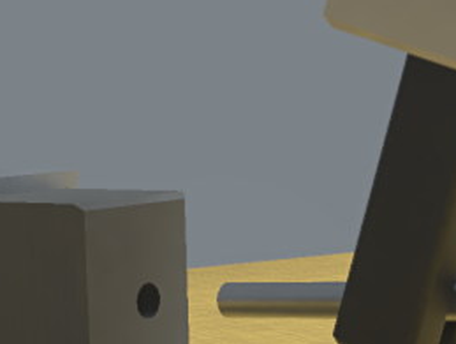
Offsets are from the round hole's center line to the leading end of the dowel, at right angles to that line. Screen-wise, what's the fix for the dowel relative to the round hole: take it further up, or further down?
Take it further down on the screen.
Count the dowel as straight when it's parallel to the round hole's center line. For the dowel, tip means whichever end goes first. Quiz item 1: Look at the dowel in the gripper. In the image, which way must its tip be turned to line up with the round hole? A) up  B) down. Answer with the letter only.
A
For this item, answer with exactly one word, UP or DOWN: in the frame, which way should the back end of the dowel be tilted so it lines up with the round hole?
DOWN
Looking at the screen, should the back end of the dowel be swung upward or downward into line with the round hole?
downward
